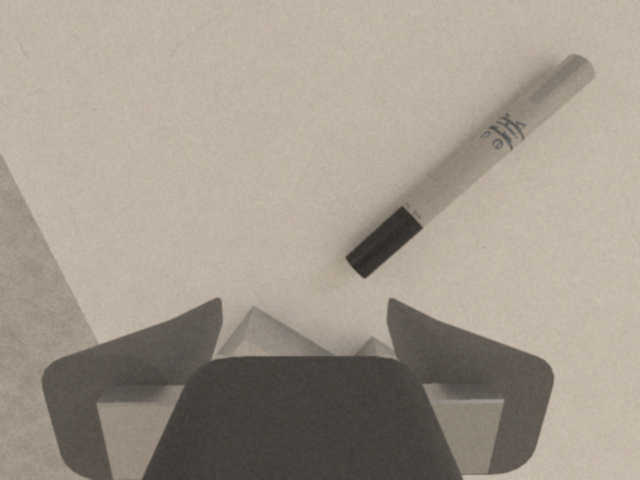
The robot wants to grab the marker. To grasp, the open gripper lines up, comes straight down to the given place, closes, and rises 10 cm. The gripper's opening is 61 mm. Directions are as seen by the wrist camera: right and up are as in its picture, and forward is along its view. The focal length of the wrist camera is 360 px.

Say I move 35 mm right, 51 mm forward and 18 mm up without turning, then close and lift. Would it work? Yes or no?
No

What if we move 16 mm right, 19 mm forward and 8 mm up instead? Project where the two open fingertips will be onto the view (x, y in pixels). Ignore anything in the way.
[273, 281] and [417, 282]

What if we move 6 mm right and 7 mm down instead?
[239, 328] and [404, 328]

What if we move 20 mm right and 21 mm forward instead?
[282, 300] and [423, 300]

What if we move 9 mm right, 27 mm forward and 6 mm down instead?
[259, 310] and [396, 310]

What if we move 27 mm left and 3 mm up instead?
[148, 302] and [314, 302]
